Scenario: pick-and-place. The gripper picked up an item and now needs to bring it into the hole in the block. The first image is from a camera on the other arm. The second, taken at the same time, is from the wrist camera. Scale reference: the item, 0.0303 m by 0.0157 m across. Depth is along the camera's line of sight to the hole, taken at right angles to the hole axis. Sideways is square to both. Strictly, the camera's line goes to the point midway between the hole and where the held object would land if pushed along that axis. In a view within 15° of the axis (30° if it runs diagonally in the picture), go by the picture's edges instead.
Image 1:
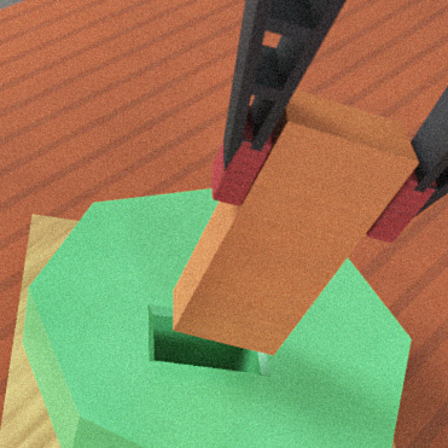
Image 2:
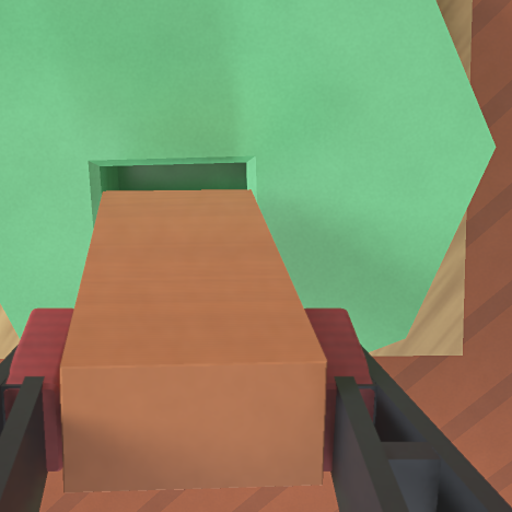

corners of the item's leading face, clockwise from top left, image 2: (102, 190), (251, 189), (249, 262), (104, 264)
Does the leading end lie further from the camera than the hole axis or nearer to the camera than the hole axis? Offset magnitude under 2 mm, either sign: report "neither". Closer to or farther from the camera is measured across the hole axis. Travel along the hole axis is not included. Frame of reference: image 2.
neither
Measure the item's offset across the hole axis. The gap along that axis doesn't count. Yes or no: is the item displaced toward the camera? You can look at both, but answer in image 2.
No
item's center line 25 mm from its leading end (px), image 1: (261, 261)
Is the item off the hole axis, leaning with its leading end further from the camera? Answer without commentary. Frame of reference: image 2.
yes
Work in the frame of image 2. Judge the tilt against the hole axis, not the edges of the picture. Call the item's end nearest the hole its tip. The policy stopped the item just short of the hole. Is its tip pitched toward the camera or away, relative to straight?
Its tip is pitched away from the camera.
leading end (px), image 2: (177, 227)
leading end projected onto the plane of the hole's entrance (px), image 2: (180, 210)
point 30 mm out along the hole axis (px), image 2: (159, 265)
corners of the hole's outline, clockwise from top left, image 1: (154, 310), (256, 324), (263, 370), (155, 356)
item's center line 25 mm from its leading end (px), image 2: (181, 277)
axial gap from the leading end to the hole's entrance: 9.4 mm
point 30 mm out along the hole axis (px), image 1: (239, 269)
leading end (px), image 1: (222, 323)
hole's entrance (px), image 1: (207, 339)
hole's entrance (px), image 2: (173, 206)
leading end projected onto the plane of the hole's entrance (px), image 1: (212, 343)
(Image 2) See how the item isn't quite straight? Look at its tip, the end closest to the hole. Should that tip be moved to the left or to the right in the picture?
Right
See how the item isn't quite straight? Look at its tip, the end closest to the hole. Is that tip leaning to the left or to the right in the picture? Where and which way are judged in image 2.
Left
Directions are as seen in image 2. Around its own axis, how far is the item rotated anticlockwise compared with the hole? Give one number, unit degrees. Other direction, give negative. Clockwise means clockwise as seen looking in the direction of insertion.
-2.8
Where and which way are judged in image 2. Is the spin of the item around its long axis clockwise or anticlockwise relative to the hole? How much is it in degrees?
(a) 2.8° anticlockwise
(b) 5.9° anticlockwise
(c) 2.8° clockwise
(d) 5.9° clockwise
c
